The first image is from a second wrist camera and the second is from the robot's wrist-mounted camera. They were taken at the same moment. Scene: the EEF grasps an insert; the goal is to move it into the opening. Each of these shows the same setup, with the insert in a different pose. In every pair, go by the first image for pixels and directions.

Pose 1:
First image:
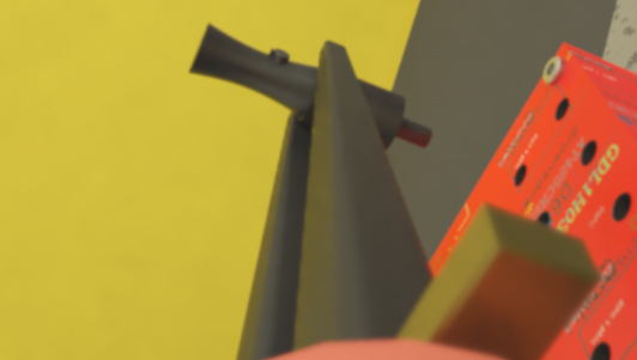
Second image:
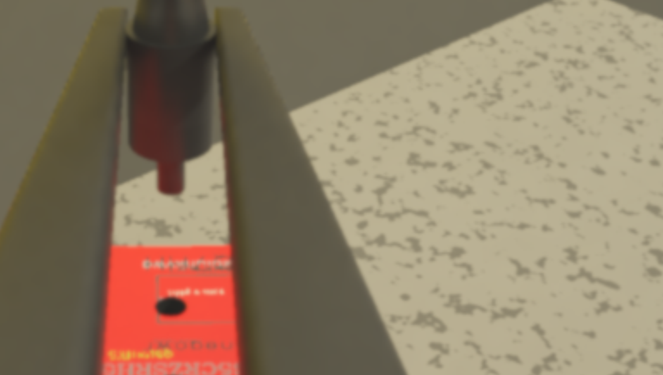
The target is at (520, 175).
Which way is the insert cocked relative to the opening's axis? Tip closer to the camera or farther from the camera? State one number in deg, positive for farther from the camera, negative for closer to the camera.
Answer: 0.0
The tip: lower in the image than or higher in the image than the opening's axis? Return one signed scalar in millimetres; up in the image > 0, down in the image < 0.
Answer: 0.0
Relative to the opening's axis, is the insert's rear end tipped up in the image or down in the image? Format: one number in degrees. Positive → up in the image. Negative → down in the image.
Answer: 0.0
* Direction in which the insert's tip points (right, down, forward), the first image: [0.91, 0.37, 0.17]
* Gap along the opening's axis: 23.2 mm

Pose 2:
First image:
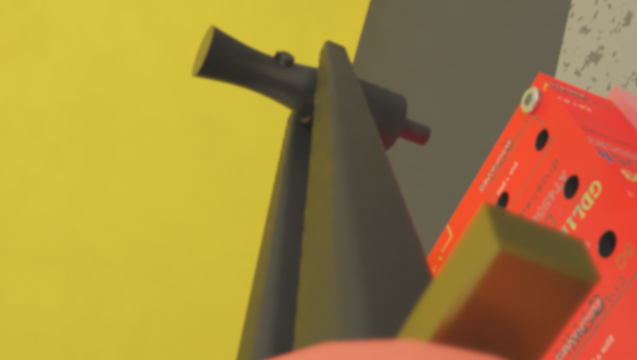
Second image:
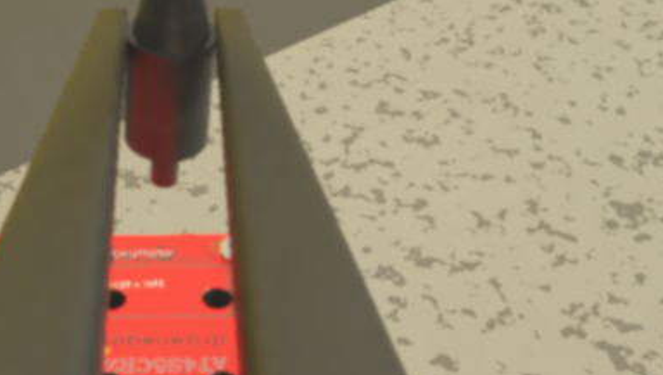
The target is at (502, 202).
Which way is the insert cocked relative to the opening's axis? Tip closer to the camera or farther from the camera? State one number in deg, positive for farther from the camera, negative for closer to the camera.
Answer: 3.1
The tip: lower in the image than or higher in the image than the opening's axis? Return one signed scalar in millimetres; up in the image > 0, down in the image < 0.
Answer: 8.4
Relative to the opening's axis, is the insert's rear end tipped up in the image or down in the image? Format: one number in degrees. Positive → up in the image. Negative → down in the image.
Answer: 1.2
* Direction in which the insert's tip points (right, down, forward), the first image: [0.89, 0.35, 0.30]
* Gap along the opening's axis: 25.0 mm

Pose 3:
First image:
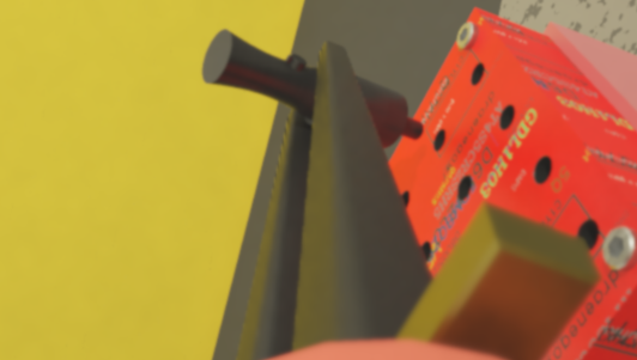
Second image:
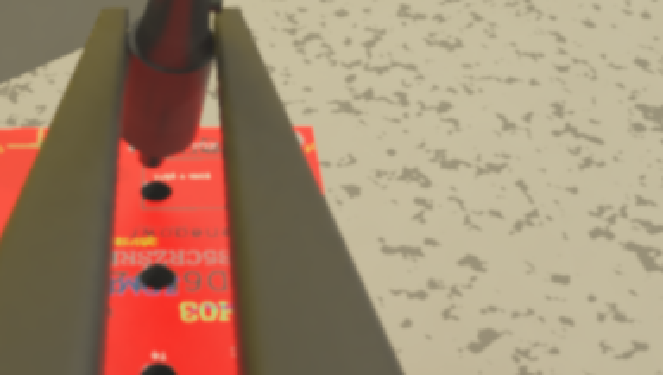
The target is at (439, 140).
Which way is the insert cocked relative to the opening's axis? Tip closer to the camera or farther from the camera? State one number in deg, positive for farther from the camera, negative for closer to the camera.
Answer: 12.6
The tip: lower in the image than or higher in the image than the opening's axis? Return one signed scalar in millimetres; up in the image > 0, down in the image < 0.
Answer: 0.4
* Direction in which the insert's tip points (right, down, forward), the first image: [0.81, 0.31, 0.51]
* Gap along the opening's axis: 4.6 mm

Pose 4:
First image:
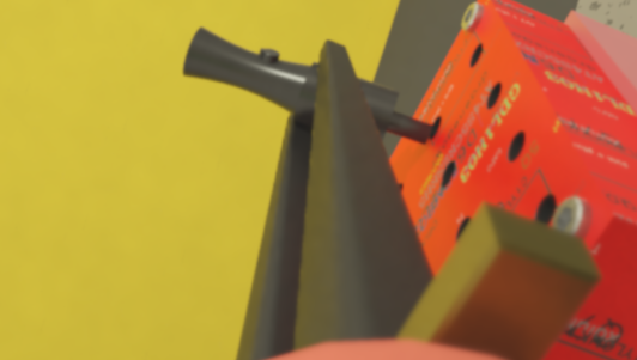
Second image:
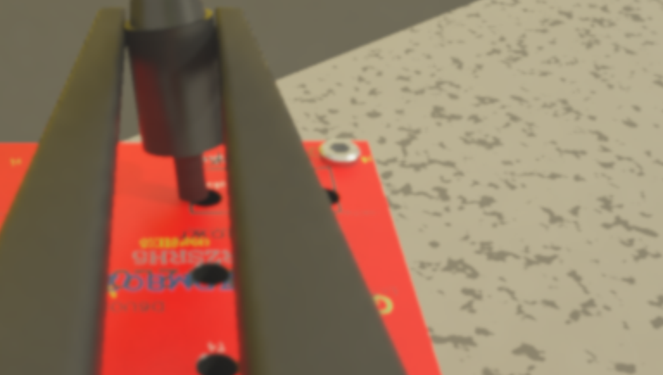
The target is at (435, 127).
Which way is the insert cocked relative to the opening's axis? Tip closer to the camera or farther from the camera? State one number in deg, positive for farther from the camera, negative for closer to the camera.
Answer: -14.2
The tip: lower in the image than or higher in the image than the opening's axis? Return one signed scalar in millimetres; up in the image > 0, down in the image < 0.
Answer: -1.9
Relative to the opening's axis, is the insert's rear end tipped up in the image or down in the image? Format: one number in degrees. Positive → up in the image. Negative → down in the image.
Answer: -2.5
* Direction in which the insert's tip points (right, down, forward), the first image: [0.94, 0.33, -0.08]
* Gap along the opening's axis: 0.7 mm

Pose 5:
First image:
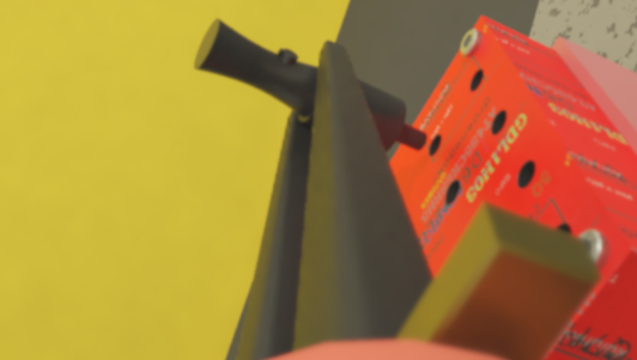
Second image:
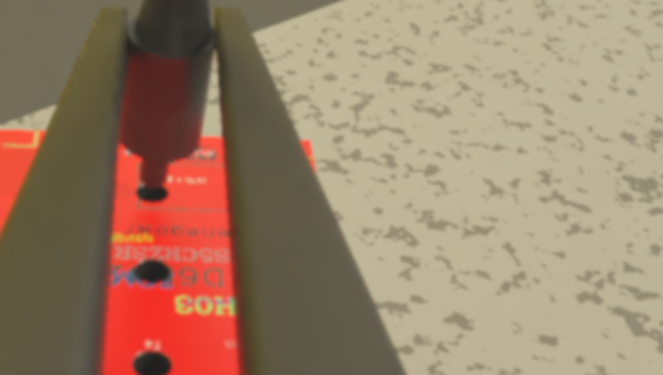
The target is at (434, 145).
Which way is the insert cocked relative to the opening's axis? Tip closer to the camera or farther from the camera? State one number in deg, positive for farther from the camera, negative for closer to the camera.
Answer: 4.7
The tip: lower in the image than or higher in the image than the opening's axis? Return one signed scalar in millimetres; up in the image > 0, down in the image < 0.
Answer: -0.5
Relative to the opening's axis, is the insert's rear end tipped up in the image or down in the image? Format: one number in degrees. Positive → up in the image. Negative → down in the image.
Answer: 1.5
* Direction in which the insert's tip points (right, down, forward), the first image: [0.86, 0.40, 0.32]
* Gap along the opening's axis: 3.8 mm
